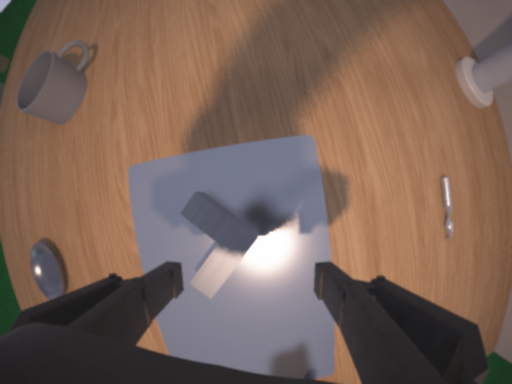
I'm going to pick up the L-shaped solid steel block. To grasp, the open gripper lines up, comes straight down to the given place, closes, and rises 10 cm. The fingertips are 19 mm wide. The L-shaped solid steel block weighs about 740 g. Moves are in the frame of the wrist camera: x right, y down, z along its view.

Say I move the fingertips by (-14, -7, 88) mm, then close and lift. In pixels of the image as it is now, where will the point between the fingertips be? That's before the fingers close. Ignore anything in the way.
(236, 238)

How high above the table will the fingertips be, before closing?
10 mm

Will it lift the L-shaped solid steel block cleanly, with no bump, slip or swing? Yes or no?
Yes

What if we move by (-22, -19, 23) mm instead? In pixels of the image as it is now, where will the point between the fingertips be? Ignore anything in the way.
(216, 240)

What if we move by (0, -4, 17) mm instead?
(248, 264)

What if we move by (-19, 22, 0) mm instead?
(219, 309)

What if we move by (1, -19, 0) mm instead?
(249, 249)

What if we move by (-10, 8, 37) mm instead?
(235, 271)

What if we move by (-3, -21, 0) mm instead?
(242, 246)

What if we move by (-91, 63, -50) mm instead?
(102, 378)

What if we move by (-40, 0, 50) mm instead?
(202, 255)
